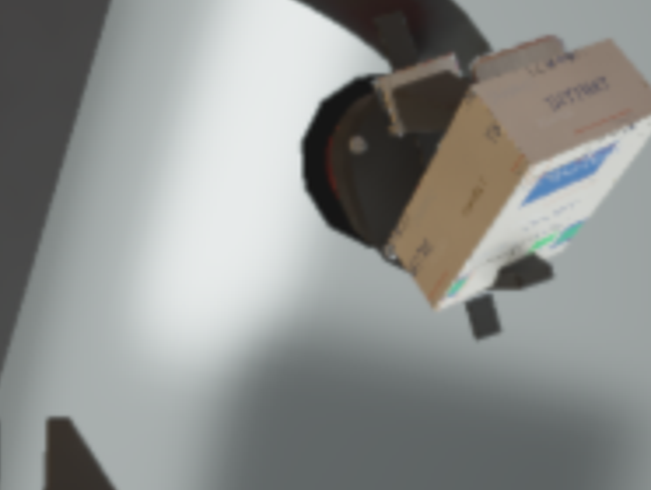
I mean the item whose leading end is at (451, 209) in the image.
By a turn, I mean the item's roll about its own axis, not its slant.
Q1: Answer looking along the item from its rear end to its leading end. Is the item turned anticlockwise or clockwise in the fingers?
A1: Clockwise
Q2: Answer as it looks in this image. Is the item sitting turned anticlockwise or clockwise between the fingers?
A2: Anticlockwise
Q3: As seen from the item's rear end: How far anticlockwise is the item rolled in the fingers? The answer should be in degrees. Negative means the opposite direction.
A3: -32
